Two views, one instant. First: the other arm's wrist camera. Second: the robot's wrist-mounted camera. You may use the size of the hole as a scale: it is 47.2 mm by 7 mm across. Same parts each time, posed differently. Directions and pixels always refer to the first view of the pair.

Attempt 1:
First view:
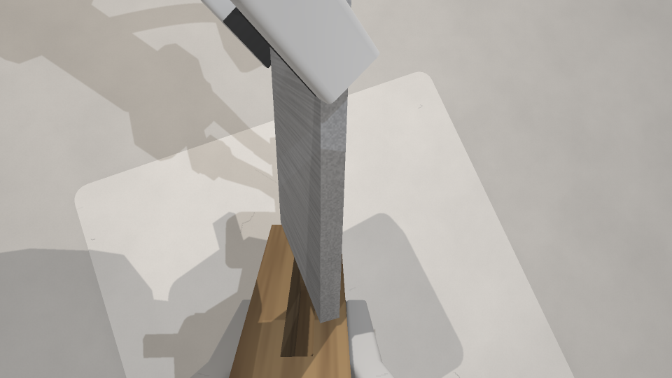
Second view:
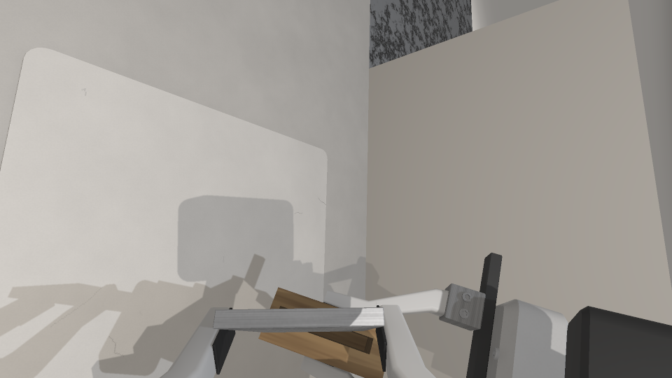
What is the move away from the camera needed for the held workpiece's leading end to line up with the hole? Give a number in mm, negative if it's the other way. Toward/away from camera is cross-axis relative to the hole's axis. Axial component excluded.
-4
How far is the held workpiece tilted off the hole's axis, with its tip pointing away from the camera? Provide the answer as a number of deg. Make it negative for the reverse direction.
0
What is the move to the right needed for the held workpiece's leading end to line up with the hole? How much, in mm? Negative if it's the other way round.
0

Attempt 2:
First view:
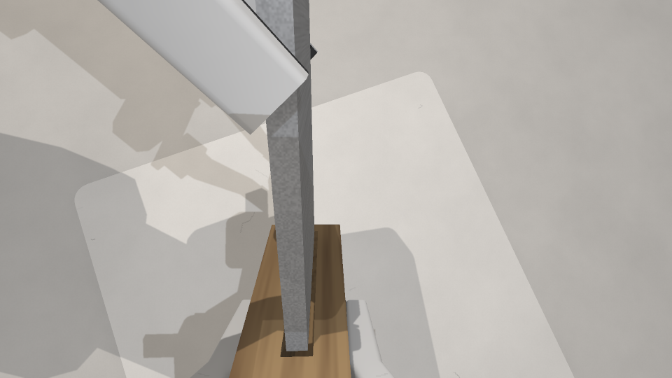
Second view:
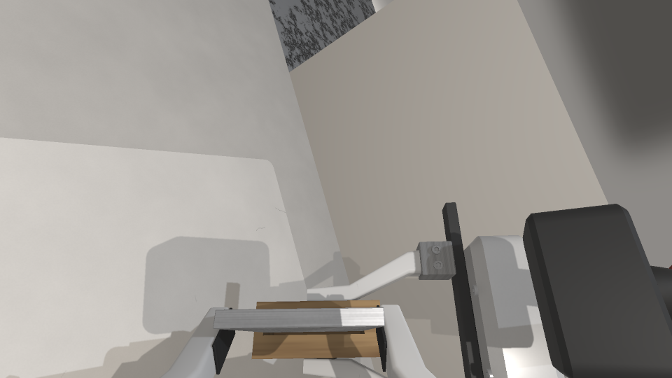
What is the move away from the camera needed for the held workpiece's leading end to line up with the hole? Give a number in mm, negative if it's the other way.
0
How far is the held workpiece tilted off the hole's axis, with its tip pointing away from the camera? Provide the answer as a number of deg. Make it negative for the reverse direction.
0
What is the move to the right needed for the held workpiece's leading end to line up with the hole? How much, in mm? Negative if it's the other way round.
0
